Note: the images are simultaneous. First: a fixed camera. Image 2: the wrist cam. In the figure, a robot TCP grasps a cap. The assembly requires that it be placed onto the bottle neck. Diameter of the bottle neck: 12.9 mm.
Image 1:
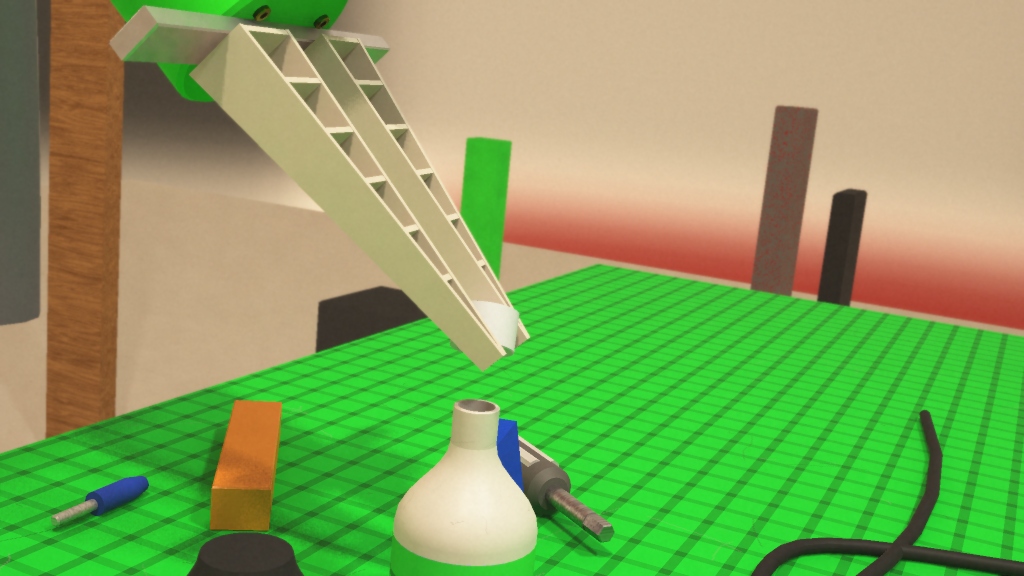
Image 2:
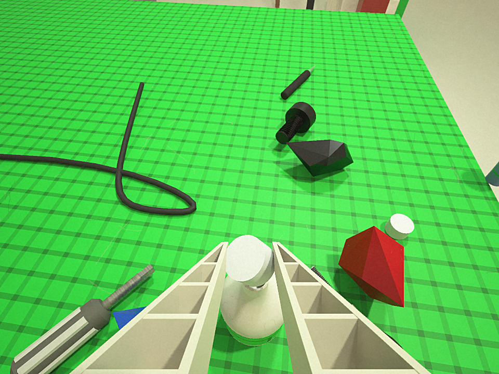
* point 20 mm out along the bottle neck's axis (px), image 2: (256, 260)

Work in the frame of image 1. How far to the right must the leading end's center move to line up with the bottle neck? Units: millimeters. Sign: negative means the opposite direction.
0.1

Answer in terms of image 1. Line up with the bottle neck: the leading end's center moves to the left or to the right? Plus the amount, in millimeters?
0.1 mm right
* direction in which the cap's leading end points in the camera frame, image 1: [-0.13, 0.95, -0.28]
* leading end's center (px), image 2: (256, 264)
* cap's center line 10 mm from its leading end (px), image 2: (245, 258)
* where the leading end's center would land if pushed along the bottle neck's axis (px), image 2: (255, 277)
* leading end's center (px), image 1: (481, 349)

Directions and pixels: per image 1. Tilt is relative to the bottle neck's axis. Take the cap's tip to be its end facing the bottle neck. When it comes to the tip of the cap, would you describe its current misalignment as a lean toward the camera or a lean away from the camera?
Toward
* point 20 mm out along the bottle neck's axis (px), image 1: (483, 336)
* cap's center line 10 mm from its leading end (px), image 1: (486, 314)
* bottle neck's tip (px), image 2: (255, 277)
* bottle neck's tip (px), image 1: (476, 405)
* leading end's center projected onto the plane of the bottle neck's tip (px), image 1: (476, 405)
